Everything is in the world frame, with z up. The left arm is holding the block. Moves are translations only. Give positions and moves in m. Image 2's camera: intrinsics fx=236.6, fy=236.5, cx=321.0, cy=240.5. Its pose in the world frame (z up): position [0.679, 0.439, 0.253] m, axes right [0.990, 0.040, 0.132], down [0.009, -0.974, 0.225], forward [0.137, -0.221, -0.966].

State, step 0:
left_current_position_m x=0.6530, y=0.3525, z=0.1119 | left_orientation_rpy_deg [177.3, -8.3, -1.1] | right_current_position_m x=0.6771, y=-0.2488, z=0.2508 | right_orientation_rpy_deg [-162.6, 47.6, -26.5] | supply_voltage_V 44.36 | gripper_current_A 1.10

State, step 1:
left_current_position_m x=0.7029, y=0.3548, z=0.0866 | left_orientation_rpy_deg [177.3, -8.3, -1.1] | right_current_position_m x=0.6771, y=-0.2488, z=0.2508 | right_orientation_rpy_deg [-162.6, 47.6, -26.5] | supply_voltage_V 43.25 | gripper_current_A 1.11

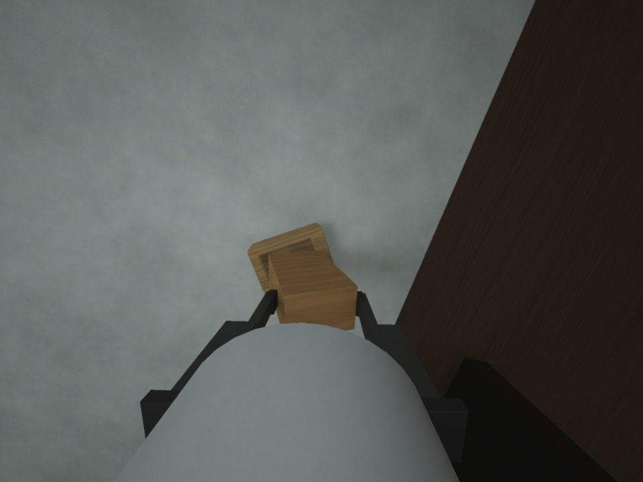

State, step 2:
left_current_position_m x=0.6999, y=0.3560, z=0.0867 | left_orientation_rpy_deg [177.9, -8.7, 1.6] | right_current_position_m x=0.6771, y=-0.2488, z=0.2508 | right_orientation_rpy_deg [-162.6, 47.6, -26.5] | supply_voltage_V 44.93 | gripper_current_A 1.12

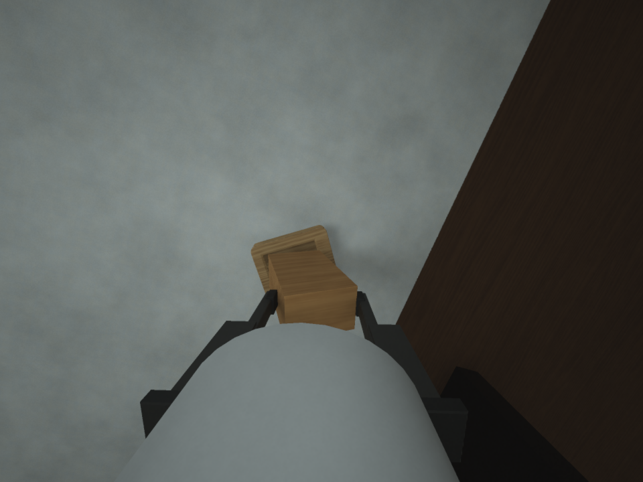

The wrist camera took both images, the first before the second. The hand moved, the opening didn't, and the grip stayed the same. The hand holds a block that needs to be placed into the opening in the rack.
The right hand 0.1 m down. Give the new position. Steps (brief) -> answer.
Now at x=0.6771, y=-0.2488, z=0.2508
Move by x=0.0000, y=0.0000, z=-0.1000
x: 0.6771 + 0.0000 = 0.6771
y: -0.2488 + 0.0000 = -0.2488
z: 0.2508 - 0.1000 = 0.1508
Answer: x=0.6771, y=-0.2488, z=0.1508

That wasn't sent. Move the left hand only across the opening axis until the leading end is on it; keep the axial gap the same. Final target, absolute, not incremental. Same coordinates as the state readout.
x=0.6995, y=0.3571, z=0.0867
